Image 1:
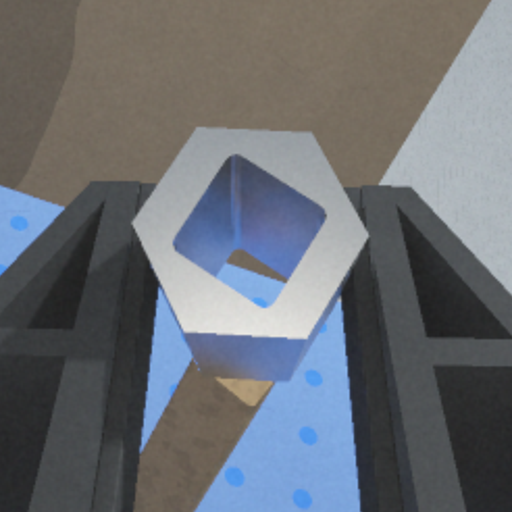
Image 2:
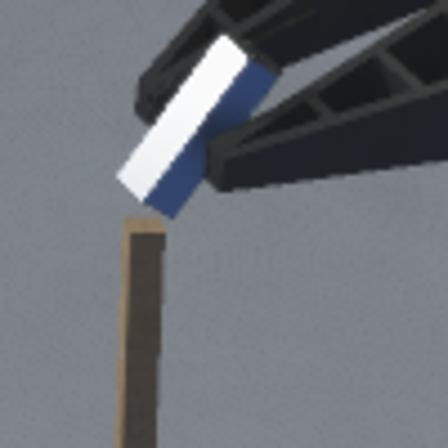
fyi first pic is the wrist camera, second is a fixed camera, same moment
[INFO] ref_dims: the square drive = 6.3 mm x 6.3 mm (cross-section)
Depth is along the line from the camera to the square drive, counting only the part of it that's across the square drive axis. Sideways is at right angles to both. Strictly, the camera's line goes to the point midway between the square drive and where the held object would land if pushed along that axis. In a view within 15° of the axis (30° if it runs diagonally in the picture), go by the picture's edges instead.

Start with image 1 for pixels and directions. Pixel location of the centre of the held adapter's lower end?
(249, 303)
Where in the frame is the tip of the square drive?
(241, 359)
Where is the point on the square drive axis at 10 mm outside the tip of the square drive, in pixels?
(282, 288)
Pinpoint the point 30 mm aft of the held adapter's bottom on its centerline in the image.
(249, 230)
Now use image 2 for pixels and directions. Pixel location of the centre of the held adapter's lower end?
(147, 196)
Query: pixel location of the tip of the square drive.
(144, 225)
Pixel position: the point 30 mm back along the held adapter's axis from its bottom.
(252, 54)
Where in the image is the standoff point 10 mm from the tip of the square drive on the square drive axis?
(146, 171)
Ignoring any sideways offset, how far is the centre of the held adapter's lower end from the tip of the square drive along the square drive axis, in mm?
6.1 mm
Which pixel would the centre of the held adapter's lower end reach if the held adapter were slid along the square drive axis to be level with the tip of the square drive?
(146, 229)
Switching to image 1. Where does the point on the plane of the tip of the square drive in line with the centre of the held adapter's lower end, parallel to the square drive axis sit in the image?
(224, 346)
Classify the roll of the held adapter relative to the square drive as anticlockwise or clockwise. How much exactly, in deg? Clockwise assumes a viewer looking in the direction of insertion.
anticlockwise, 5 deg
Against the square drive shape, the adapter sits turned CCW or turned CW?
CCW
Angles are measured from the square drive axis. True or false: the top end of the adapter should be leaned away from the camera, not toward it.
True
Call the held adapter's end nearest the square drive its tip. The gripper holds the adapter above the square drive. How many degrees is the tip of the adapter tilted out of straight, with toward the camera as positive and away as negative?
-34°
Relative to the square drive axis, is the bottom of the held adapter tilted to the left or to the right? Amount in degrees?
right, 3 deg
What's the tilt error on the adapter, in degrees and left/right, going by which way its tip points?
3° right
